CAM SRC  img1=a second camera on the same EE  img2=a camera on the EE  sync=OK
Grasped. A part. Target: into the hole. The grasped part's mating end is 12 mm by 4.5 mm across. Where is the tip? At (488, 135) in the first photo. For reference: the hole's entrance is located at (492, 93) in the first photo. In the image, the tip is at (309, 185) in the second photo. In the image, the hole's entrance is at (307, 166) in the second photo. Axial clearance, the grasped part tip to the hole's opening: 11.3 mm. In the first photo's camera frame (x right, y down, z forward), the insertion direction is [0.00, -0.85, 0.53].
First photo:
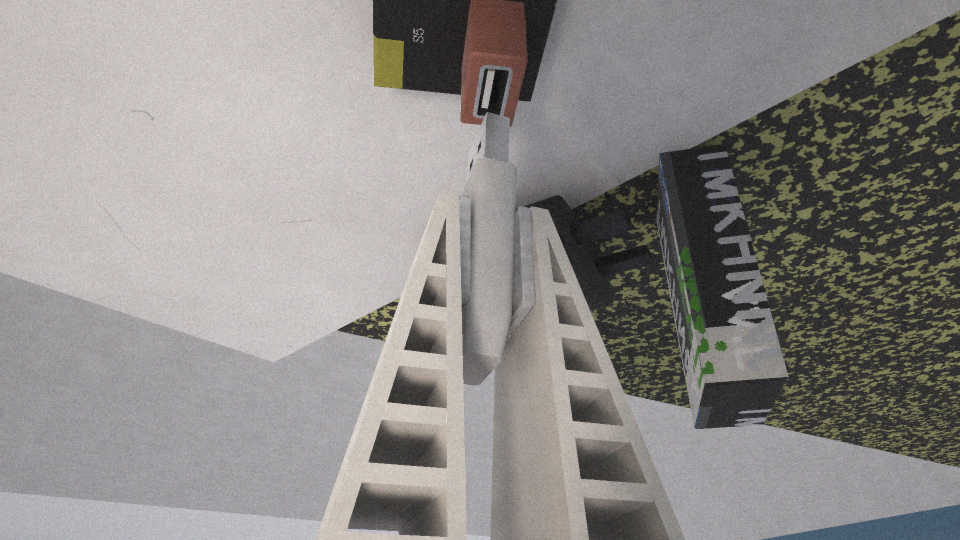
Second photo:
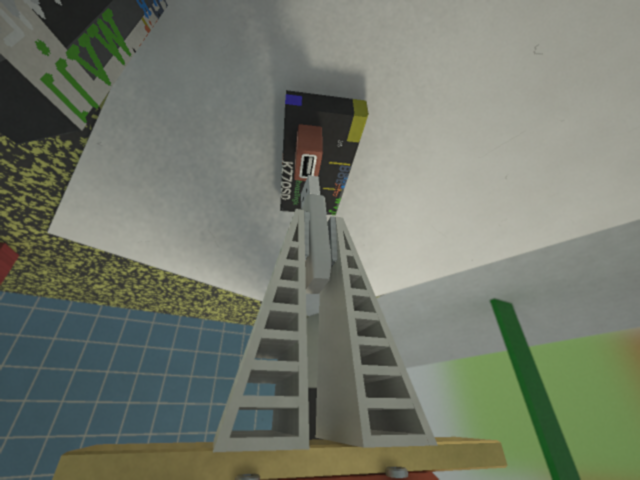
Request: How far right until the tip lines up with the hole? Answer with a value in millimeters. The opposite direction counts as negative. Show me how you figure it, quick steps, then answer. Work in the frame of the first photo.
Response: Tip at (488, 135), hole at (492, 93)
Gap along the axis ≈ 11.3 mm
Pushed straight in, it lands at (488, 93)
Its miss has a component of 4.1 px left
Scale that way ≈ 5.07 px/mm
Offset = 4.1 / 5.07 = 0.8 mm
Answer: 0.8
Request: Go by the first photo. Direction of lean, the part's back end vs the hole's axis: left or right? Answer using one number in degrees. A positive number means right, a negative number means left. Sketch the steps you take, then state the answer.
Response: Tip at (488, 135)
30 mm back along its center line: (479, 273)
If it were straight, that would be at (490, 271)
The difference has a component of 10.7 px left
At about 6.12 px/mm, that's 10.7 / 6.12 = 1.7 mm
Its back end leans asin(1.7 / 30) = 3° that way, so its tip points right
Answer: -3
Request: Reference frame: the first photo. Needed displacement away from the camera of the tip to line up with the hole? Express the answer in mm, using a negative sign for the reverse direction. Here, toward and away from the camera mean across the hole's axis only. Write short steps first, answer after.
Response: The first photo: tip at (488, 135), hole at (492, 93)
The second photo: tip at (309, 185), hole at (307, 166)
Let g be the gap along the axis, d the offset away from the first photo's camera, and s the offset to the right in the first photo
s ≈ -0.8 mm
In the first photo it looks 7.6 mm out along the axis: 0.68 g + 0.74 d = 7.6
In the second photo it looks 7.8 mm out along the axis: 0.68 g - 0.73 d + 0.04 s = 7.8
Solving: g = 11.3 mm, d = -0.2 mm
Answer: 0.2
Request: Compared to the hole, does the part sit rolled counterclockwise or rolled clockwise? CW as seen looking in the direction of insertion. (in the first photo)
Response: clockwise
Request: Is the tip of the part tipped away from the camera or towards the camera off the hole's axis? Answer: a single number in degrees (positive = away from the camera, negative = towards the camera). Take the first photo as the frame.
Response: -1
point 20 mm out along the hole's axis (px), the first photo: (493, 171)
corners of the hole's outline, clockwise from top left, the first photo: (484, 67), (509, 70), (499, 117), (476, 114)
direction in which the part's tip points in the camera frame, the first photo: [0.06, -0.86, 0.51]
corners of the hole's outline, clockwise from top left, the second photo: (303, 155), (314, 156), (311, 177), (301, 176)
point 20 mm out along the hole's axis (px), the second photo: (307, 201)
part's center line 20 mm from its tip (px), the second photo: (311, 222)
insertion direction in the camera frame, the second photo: [0.00, -0.85, 0.53]
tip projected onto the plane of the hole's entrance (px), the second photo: (309, 167)
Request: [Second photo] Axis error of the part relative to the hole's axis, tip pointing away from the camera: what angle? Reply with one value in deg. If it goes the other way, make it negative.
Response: 1
